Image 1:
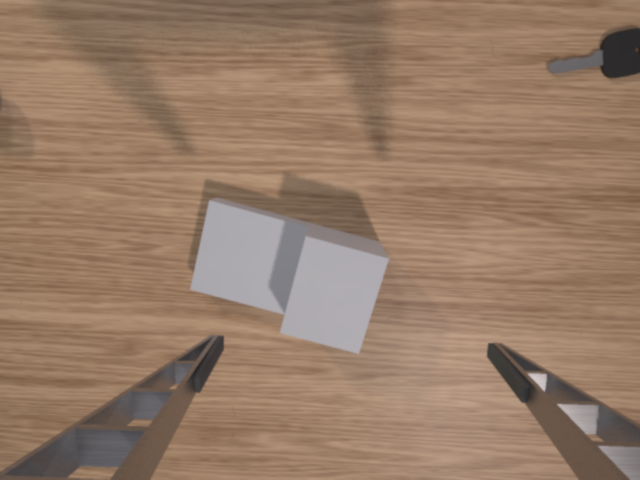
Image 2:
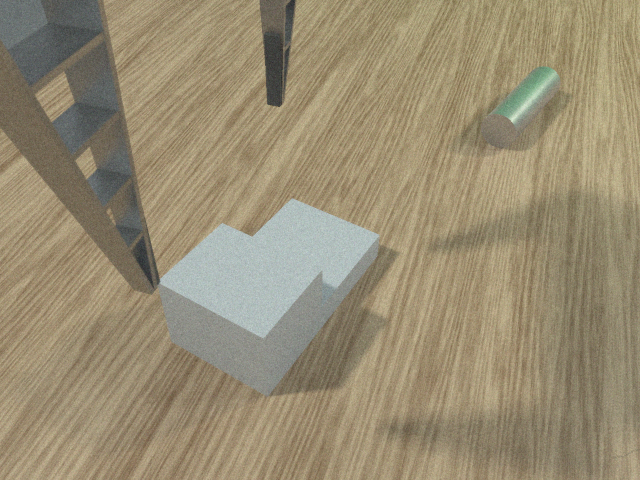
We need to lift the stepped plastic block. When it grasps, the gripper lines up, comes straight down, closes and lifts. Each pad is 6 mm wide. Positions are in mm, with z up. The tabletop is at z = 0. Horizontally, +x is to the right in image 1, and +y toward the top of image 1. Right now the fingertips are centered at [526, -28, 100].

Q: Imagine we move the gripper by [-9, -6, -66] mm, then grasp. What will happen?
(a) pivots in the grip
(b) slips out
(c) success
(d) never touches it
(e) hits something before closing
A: c

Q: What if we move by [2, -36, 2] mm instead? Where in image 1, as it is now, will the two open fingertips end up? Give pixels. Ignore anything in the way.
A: [233, 427] and [487, 435]

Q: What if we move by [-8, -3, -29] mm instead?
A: [222, 320] and [445, 326]

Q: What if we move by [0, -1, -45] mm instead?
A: [247, 304] and [453, 309]

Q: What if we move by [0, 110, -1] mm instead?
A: [209, 41] and [512, 44]
